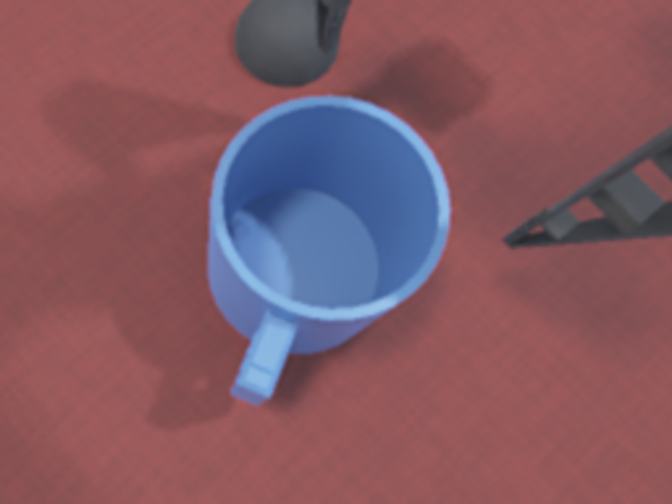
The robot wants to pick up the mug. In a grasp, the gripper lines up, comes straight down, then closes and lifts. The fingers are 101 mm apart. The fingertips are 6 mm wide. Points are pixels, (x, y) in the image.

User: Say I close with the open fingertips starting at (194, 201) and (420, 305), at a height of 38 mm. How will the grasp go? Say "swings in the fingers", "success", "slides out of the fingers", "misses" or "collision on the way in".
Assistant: success
